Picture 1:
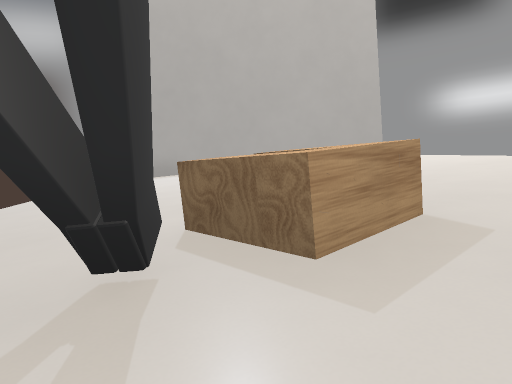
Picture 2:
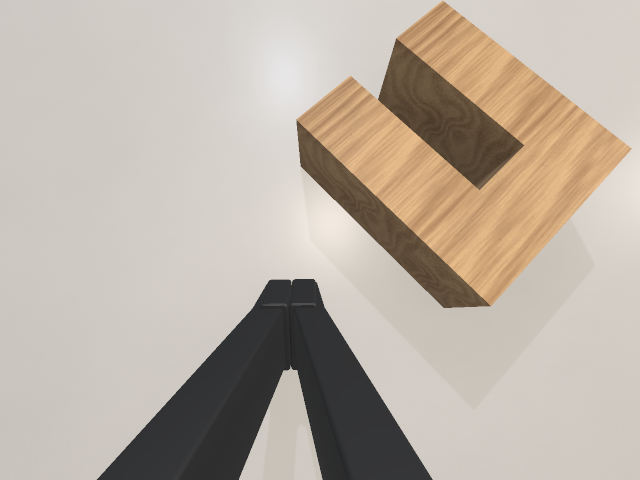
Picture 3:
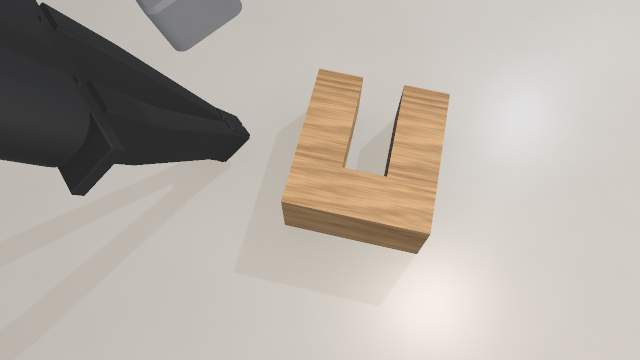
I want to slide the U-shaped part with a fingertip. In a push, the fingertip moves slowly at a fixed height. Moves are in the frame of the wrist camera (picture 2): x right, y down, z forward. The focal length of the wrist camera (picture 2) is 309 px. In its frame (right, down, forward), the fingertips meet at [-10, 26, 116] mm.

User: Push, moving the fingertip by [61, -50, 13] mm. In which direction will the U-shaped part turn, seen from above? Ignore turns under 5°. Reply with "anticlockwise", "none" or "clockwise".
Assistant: none

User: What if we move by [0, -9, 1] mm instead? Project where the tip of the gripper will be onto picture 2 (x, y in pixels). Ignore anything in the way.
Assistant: [293, 284]
